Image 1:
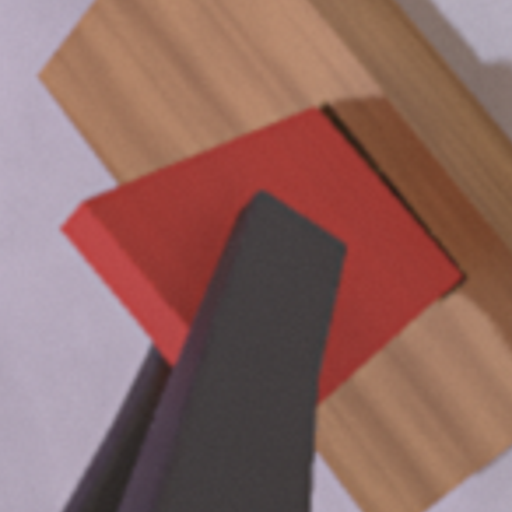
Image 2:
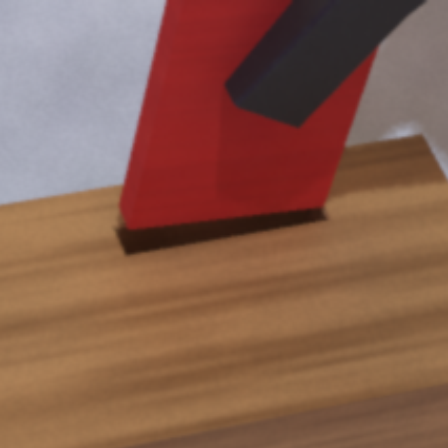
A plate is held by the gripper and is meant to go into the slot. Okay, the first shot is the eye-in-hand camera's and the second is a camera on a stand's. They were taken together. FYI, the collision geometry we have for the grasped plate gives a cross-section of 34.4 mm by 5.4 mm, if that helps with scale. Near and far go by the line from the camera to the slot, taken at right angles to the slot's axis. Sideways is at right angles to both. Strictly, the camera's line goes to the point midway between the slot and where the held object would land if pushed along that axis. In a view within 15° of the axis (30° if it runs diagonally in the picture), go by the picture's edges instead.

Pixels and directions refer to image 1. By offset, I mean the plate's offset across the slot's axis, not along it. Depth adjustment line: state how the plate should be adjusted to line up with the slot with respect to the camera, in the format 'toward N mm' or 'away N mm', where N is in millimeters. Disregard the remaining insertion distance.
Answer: away 1.0 mm
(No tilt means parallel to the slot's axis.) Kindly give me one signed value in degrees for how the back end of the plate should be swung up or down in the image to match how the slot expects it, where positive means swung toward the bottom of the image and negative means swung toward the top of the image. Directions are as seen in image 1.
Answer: -4.1°
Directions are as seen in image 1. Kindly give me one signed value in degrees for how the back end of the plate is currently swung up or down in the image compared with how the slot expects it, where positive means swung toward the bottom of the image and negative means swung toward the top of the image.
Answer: +4.1°
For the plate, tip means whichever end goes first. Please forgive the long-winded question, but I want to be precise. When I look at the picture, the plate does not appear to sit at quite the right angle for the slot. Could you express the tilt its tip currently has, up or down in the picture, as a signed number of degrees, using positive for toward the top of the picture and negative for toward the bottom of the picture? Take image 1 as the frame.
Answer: +4.1°
